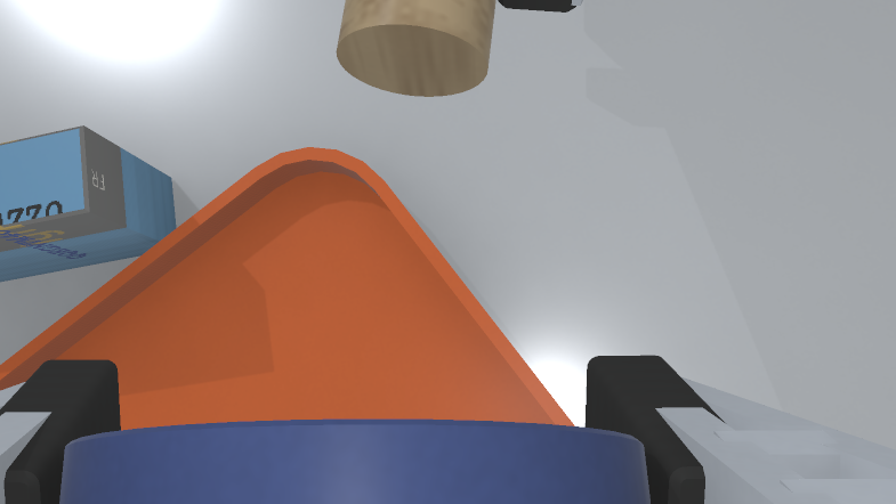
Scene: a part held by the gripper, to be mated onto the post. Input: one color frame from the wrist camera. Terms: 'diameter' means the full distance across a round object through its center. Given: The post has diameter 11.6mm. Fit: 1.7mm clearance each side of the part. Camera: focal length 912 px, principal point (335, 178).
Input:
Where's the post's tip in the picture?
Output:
(411, 63)

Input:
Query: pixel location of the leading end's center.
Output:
(352, 448)

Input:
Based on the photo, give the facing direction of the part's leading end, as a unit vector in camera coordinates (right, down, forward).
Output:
[0.00, -0.93, 0.36]

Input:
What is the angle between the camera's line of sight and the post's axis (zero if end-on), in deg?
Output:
63.0

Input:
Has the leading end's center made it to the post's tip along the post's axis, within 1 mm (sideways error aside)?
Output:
No

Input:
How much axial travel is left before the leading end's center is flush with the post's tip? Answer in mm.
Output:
28.6 mm

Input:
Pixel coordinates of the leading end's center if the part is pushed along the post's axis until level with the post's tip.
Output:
(408, 69)

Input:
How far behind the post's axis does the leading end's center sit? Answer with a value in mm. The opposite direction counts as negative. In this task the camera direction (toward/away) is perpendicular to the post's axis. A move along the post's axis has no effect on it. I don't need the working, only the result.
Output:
1.2

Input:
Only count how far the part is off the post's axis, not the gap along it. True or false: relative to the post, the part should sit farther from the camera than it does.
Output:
False

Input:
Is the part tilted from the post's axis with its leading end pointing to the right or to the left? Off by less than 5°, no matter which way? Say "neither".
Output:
Left

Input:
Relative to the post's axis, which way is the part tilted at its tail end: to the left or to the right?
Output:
Right

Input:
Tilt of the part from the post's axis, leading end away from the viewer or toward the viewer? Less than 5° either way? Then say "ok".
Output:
ok

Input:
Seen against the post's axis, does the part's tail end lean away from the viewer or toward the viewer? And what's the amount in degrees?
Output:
1.4° toward
